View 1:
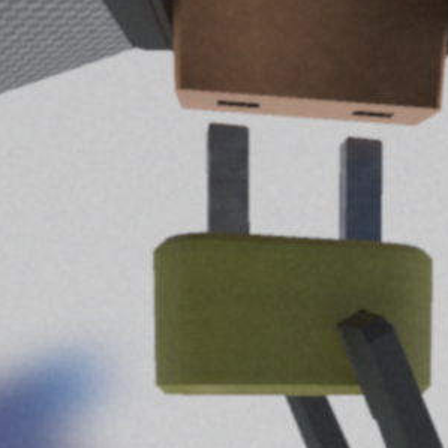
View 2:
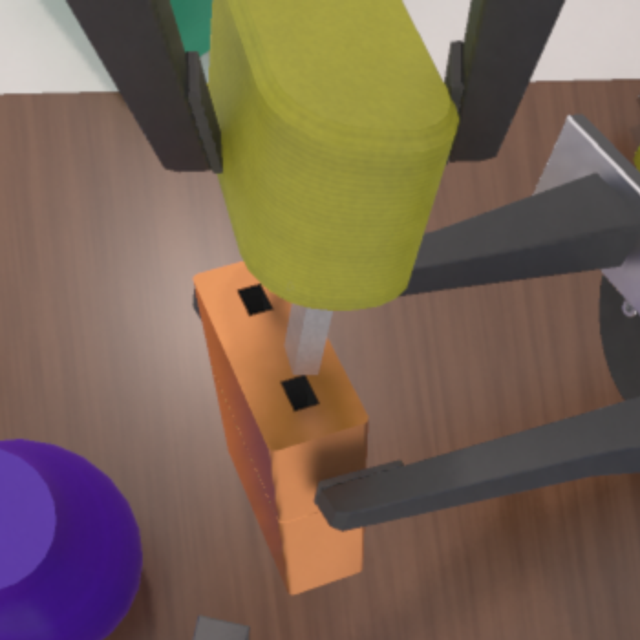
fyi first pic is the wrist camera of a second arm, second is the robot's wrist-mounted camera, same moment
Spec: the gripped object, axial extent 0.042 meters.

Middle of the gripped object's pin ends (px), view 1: (295, 134)
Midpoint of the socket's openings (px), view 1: (306, 109)
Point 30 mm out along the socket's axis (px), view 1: (299, 296)
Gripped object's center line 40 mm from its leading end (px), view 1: (295, 383)
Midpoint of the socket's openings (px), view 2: (276, 344)
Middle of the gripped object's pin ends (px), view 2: (285, 313)
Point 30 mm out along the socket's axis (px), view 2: (259, 171)
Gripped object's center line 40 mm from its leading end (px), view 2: (332, 37)
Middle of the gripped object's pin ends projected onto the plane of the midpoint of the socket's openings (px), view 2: (287, 333)
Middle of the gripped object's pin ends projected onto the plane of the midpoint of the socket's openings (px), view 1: (296, 105)
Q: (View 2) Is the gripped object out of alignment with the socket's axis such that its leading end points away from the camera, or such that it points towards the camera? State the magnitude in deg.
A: Towards, 3°
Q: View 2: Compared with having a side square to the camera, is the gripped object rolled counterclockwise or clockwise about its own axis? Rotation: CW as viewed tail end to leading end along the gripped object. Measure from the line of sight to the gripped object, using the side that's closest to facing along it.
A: Counterclockwise
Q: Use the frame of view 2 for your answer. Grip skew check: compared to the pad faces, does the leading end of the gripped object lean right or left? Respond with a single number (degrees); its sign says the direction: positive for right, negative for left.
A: -13
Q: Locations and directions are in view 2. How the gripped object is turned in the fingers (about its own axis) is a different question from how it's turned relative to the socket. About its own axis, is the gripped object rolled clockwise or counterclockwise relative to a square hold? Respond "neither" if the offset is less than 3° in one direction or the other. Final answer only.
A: Counterclockwise
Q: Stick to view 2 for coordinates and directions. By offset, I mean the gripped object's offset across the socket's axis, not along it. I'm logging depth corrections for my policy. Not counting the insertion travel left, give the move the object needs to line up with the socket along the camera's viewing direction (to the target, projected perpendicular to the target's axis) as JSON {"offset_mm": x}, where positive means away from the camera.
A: {"offset_mm": -2.4}
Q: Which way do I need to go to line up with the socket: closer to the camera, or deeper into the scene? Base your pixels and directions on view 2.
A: Closer to the camera.
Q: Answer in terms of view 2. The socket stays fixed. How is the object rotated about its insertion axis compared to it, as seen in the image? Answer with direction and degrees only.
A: clockwise 7 degrees
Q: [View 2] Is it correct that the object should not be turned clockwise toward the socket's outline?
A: Yes
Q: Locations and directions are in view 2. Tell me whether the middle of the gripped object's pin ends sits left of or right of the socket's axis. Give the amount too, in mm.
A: Right, 1.9 mm
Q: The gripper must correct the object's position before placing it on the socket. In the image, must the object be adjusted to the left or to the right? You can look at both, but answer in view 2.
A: To the left
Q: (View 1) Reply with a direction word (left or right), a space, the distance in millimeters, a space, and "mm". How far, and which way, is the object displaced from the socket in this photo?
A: left 1.6 mm
